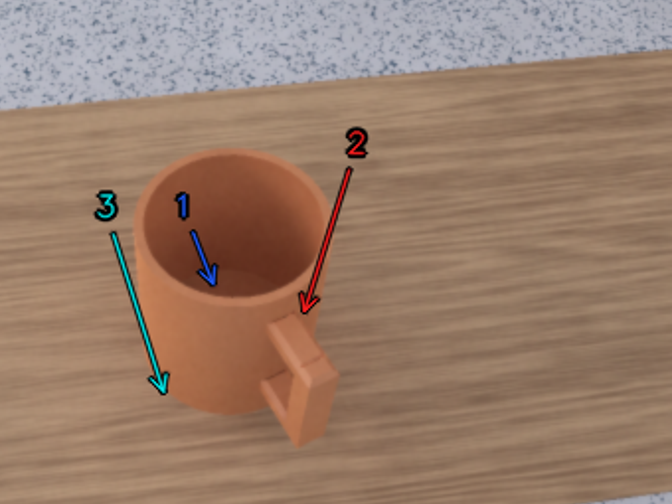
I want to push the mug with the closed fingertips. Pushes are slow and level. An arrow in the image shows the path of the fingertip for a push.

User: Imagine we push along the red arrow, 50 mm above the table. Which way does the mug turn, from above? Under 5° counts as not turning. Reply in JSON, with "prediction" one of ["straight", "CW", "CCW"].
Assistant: {"prediction": "CW"}

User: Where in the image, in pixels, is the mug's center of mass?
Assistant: (237, 304)

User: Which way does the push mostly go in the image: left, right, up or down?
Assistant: down

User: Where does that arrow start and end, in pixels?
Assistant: From (349, 169) to (304, 311)
